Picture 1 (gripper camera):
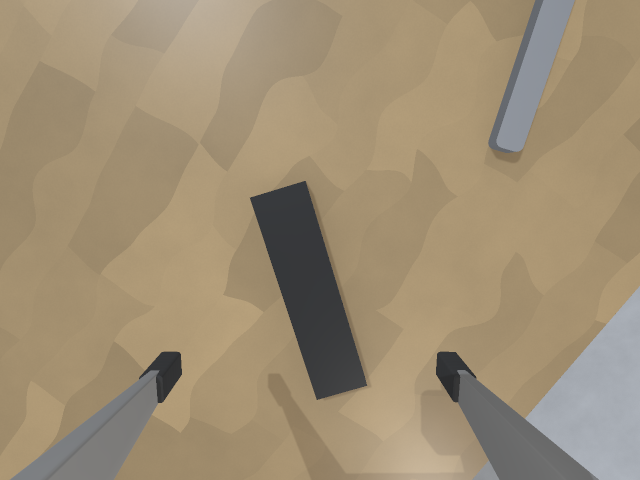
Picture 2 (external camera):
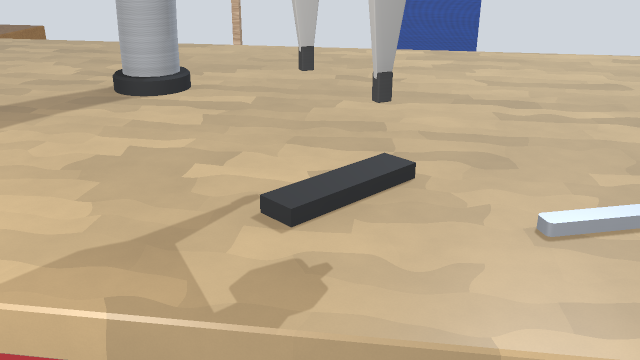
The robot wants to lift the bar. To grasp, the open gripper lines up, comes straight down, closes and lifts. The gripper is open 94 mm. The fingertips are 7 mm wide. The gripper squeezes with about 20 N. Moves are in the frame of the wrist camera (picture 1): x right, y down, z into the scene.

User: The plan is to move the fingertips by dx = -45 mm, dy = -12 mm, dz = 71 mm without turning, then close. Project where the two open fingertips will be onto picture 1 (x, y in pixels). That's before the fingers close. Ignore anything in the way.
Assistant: [151, 299] and [316, 299]

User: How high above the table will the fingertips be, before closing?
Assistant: 5 mm

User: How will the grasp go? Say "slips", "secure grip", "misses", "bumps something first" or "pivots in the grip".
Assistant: bumps something first
